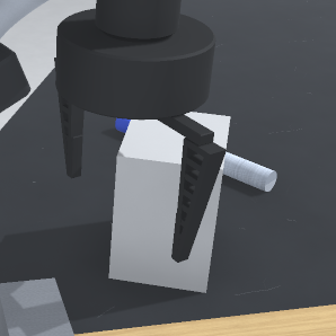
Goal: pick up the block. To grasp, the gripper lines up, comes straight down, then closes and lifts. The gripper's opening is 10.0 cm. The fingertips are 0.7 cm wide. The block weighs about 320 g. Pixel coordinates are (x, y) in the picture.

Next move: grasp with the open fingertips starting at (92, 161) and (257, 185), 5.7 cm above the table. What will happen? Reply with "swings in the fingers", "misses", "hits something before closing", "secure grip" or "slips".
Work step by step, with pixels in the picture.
Way in: clear.
The fingers overlap it by 2.6 cm from their tips.
Width at the pads: 5.8 cm
Once gripped, the pads press on it head-on.
Weight: about 320 g
Center of mass: (170, 196), 0.1 cm horizontally from the middle of where it's gripped
The pads can hold that.
Answer: secure grip
